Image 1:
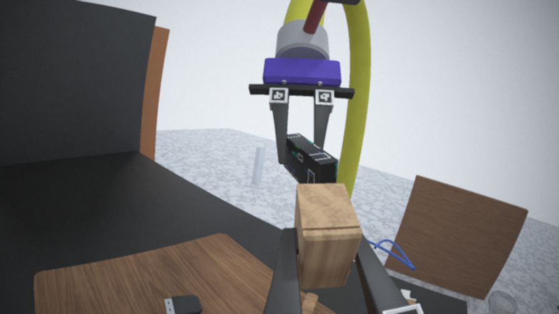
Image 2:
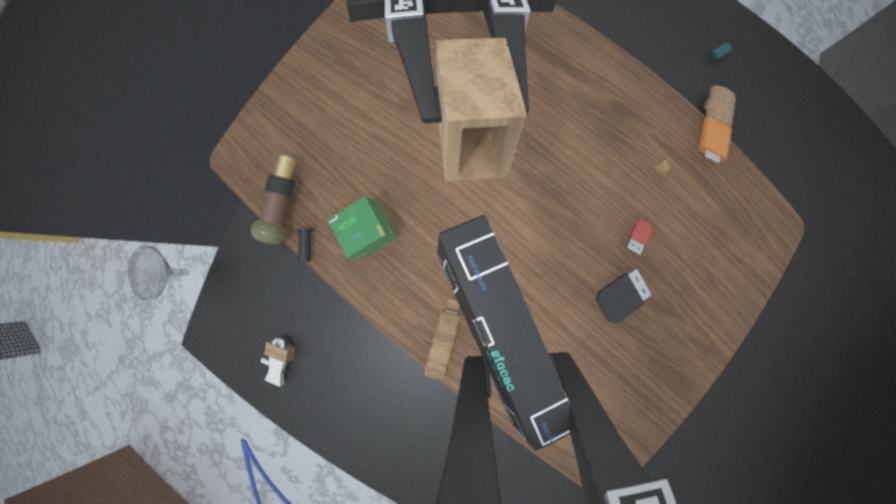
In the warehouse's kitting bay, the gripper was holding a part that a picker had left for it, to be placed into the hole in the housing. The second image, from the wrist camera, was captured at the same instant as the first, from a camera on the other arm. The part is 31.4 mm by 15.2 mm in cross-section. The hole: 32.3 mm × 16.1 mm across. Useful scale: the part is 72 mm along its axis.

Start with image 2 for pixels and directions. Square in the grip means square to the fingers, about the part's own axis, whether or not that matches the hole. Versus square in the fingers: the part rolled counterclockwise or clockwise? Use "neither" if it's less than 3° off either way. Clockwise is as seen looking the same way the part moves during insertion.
neither

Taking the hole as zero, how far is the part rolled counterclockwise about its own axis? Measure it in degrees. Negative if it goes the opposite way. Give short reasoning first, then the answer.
Across its tip, its midline runs from (438, 243) to (476, 227)
Matched to the hole, that would run from (438, 243) to (476, 227)
So it's rolled about 0°
=> 0

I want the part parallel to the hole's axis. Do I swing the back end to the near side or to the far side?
near side

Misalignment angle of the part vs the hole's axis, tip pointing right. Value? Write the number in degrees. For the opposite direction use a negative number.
-17

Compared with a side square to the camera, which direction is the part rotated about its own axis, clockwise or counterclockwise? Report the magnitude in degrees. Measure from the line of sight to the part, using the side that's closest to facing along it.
9° clockwise
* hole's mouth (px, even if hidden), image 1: (316, 212)
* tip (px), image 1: (327, 182)
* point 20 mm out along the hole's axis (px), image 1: (312, 192)
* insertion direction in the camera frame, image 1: [0.02, 0.48, -0.88]
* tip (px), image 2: (457, 235)
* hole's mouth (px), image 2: (481, 152)
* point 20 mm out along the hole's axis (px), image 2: (489, 201)
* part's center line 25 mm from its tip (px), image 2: (488, 304)
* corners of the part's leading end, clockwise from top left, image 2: (439, 232), (482, 214), (471, 237), (437, 252)
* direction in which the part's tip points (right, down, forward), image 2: [-0.40, -0.90, 0.16]
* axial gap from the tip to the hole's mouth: 31.3 mm
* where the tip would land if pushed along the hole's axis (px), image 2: (447, 155)
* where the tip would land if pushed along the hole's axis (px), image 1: (337, 212)
